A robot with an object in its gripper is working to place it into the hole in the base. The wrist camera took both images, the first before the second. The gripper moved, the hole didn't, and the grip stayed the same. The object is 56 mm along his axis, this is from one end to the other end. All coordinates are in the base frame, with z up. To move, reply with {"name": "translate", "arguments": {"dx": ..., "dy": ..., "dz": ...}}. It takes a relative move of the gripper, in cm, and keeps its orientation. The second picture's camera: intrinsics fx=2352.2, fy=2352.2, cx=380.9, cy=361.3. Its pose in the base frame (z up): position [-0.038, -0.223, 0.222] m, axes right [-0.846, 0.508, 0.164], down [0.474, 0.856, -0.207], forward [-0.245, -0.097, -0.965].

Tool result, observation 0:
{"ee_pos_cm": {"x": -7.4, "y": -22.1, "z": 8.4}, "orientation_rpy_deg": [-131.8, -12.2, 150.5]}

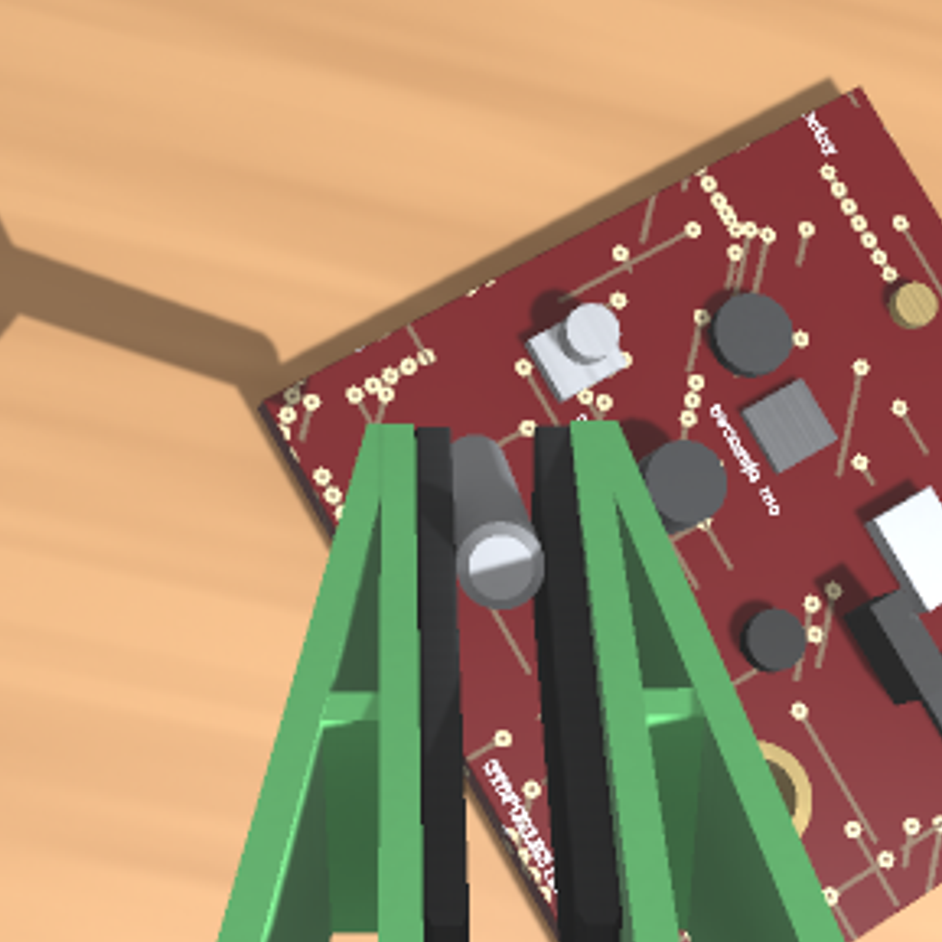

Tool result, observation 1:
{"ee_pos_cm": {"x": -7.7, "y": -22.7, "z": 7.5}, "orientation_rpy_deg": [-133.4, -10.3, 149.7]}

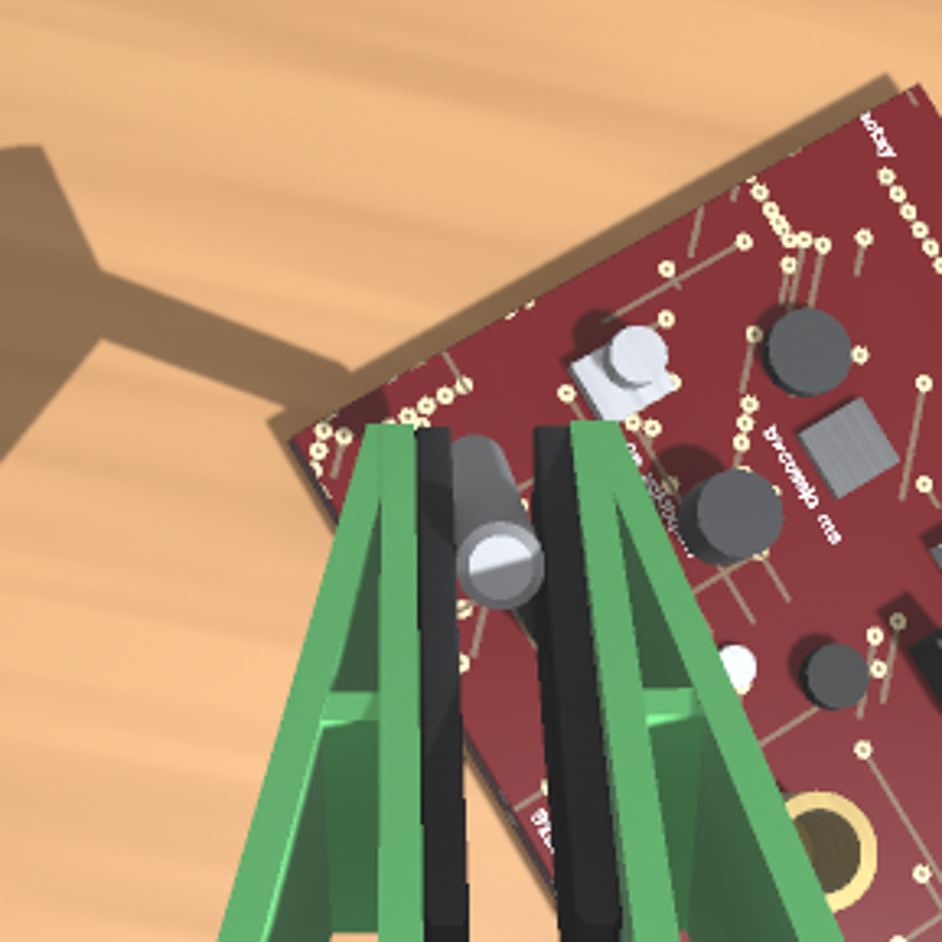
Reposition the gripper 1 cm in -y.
{"name": "translate", "arguments": {"dx": 0.0, "dy": -1.0, "dz": 0.0}}
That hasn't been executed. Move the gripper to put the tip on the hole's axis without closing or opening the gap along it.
{"name": "translate", "arguments": {"dx": -0.9, "dy": 4.1, "dz": 0.0}}
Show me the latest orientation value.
[-133.4, -10.3, 149.7]
